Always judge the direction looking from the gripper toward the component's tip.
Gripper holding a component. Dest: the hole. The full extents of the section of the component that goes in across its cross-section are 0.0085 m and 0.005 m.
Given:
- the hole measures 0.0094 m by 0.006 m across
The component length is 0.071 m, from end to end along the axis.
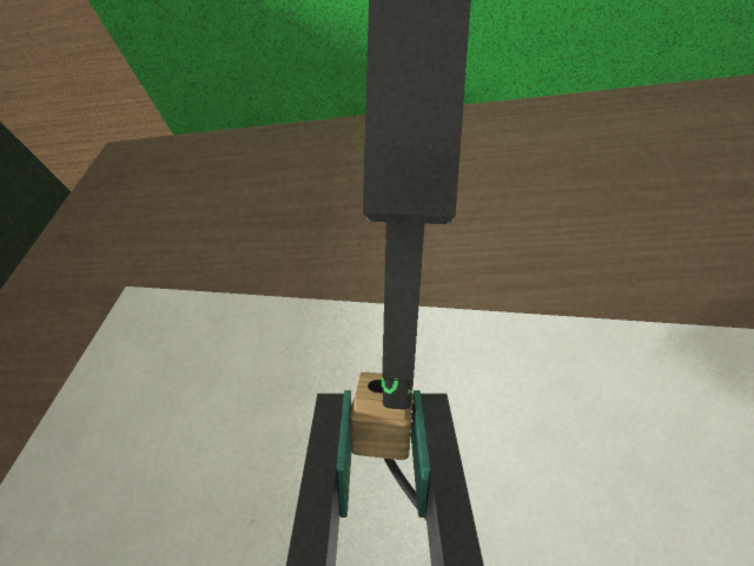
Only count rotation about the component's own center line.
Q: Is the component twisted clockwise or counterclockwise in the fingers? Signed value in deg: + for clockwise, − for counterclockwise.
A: 0
